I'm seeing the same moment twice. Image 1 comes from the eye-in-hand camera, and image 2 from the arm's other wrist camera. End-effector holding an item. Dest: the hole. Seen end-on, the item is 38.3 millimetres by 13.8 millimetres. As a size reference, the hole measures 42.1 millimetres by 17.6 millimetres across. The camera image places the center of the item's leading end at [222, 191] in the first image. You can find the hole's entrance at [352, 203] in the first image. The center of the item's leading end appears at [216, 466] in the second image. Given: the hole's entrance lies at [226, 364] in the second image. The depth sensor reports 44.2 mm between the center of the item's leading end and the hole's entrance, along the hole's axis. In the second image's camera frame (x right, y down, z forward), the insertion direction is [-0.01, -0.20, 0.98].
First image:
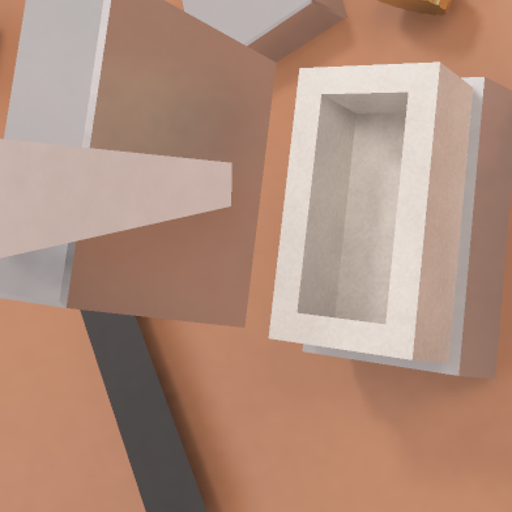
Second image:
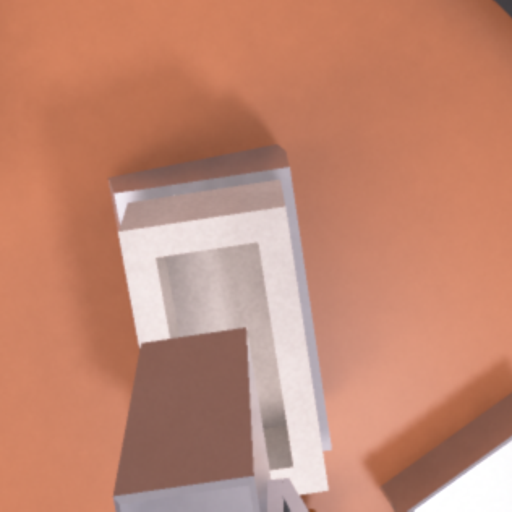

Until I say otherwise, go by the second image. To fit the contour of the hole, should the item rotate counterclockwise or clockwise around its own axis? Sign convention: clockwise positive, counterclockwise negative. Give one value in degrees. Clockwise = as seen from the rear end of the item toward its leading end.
0
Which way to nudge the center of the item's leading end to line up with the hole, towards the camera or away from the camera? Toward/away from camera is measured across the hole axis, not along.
Away
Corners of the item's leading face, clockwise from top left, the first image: [202, 71], [274, 67], [243, 323], [171, 312]
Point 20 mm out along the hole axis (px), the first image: [300, 185]
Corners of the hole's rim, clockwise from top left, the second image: [155, 257], [258, 242], [293, 467], [195, 481]
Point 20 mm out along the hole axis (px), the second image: [226, 418]
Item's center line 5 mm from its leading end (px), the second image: [216, 486]
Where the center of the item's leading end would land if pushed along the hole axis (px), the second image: [218, 337]
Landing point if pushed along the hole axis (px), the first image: [351, 232]
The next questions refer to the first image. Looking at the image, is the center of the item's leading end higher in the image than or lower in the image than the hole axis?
Lower
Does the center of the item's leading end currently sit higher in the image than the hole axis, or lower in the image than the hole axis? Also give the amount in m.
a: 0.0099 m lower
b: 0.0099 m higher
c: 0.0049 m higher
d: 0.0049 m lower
d
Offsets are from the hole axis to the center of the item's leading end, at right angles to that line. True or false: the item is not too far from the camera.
True
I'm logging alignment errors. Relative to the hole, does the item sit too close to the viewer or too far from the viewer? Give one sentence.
It sits too close to the viewer.
